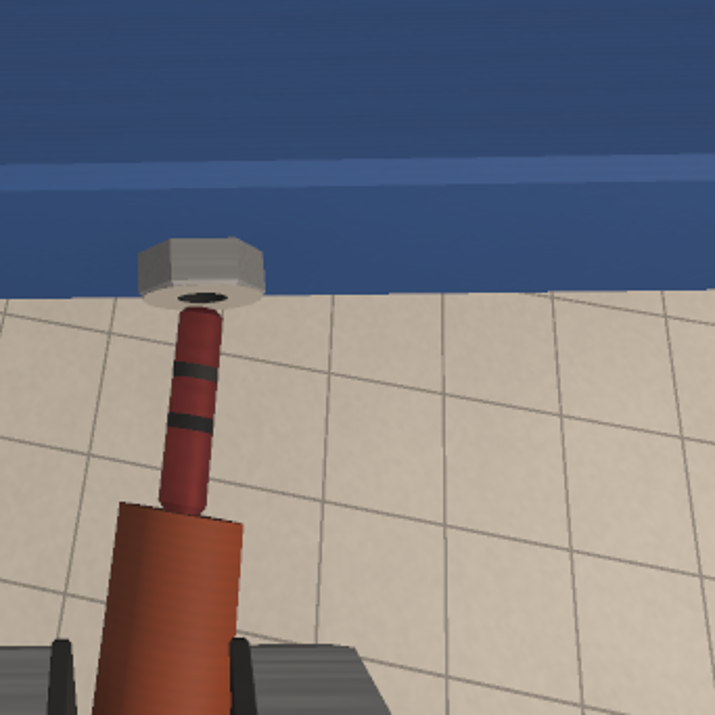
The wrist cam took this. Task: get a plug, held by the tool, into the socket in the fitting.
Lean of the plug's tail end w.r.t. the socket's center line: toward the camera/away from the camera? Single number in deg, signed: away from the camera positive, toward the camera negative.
+2
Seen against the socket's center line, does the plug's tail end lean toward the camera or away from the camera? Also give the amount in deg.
away, 2°
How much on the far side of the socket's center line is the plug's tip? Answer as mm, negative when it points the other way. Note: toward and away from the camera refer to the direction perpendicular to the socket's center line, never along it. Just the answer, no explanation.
+3
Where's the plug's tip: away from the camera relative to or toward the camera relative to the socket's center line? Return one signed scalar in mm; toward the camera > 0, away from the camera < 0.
-3
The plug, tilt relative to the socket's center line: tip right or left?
right
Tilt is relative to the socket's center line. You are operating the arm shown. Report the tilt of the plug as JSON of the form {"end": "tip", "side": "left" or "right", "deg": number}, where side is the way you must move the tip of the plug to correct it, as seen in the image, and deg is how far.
{"end": "tip", "side": "left", "deg": 9}
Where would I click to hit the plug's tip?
(202, 309)
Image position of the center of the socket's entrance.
(202, 297)
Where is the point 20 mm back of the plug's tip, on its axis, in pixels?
(170, 613)
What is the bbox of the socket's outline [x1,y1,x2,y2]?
[177, 292, 227, 303]
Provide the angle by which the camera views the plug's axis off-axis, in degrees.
81°
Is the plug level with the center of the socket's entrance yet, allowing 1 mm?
yes
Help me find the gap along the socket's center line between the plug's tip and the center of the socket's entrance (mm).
0 mm
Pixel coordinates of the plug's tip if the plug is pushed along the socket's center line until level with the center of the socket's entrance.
(201, 304)
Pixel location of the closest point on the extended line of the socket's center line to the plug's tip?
(202, 302)
